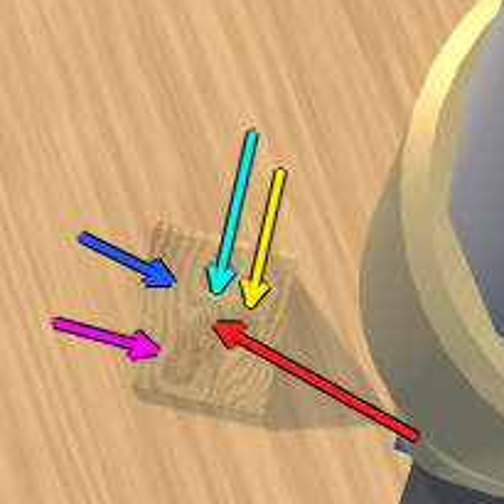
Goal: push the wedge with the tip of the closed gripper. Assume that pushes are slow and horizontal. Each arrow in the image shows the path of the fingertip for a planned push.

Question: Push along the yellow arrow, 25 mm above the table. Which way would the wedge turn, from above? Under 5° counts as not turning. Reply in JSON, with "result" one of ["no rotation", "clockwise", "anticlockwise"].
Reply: {"result": "clockwise"}
